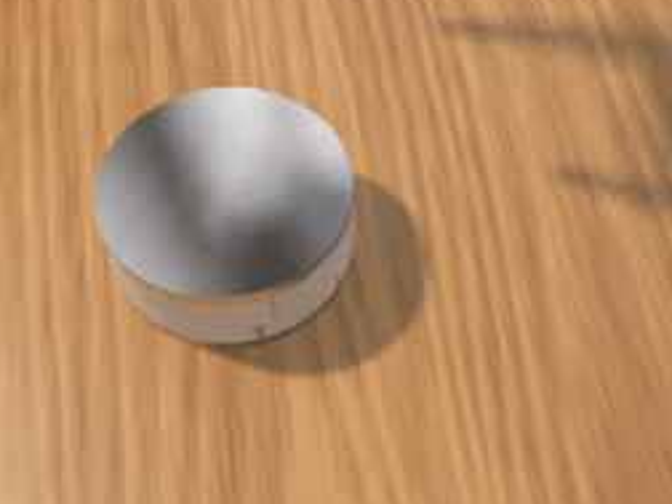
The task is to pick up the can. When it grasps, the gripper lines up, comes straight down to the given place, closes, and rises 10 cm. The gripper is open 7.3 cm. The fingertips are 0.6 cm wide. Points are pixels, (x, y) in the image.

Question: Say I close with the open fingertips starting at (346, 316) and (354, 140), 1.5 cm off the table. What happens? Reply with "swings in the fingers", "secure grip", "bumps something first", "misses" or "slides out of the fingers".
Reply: slides out of the fingers
